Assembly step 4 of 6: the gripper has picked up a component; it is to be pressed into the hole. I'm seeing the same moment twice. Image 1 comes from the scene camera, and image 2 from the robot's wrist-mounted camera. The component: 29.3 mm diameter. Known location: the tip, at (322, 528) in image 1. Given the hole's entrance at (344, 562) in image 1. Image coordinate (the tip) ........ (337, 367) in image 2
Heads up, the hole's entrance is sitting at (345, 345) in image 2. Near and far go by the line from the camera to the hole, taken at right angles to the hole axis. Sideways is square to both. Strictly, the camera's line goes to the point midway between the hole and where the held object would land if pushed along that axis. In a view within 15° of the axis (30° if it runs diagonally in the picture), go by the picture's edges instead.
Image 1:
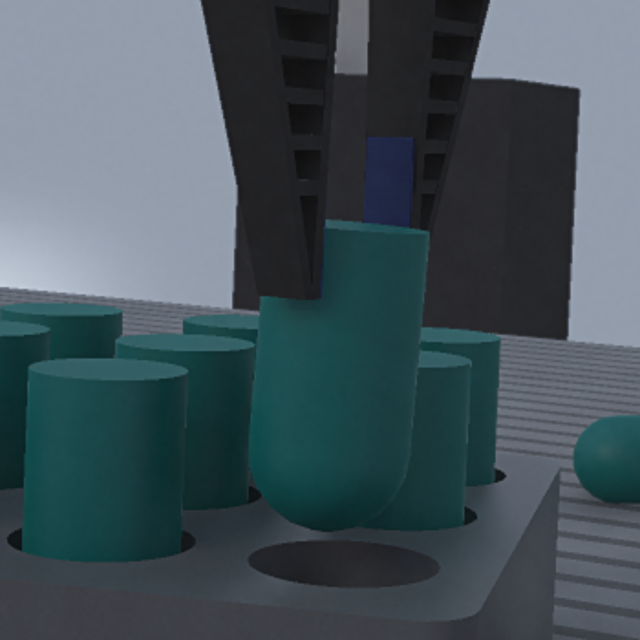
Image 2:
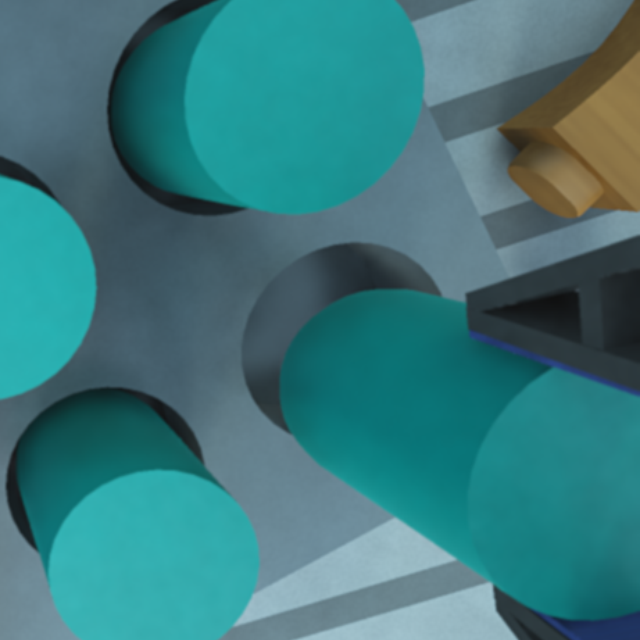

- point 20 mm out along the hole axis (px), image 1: (349, 452)
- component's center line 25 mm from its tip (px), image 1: (334, 391)
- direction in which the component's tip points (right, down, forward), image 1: [-0.09, 1.00, 0.04]
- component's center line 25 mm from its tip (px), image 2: (430, 408)
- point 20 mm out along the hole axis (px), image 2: (410, 376)
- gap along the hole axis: 5.9 mm
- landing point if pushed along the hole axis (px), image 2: (321, 358)
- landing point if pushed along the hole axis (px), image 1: (320, 560)
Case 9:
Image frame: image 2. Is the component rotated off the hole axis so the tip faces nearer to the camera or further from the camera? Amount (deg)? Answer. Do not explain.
1 deg nearer
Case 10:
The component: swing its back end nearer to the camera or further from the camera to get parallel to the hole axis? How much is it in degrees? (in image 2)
1 deg nearer
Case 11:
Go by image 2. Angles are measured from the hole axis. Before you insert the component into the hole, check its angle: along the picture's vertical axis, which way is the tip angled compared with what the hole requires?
Down
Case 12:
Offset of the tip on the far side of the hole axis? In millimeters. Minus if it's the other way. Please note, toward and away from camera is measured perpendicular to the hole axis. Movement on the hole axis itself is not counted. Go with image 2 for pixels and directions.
-2.4
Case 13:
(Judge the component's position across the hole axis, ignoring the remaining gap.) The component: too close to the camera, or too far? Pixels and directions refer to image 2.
Too close
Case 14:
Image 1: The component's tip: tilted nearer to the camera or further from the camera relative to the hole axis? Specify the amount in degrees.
0 deg
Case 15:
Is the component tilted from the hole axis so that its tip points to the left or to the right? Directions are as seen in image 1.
left
